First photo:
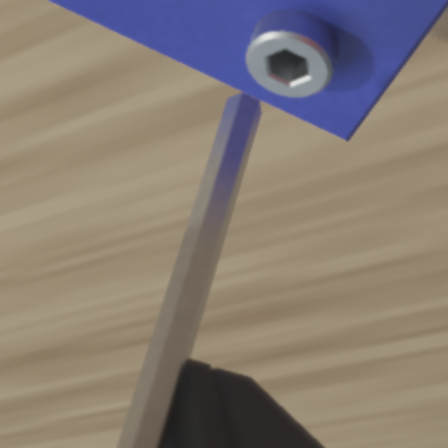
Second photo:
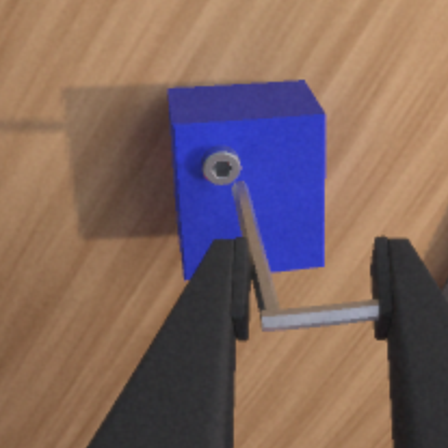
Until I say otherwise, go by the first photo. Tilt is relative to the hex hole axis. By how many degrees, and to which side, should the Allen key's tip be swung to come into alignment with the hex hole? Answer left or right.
2 degrees, right
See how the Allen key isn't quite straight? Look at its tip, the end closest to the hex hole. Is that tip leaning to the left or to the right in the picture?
Left
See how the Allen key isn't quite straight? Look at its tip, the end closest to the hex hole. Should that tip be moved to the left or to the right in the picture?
Right
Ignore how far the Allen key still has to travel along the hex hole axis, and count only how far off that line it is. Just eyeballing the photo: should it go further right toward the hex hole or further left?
It should go further right.
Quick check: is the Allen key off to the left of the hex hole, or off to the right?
It's off to the left.
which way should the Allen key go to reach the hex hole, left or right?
right
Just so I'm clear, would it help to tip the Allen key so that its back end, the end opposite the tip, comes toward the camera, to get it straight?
Yes
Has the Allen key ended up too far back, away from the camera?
No
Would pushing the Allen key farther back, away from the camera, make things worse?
No
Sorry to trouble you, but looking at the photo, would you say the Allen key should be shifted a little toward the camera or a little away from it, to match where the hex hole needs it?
away
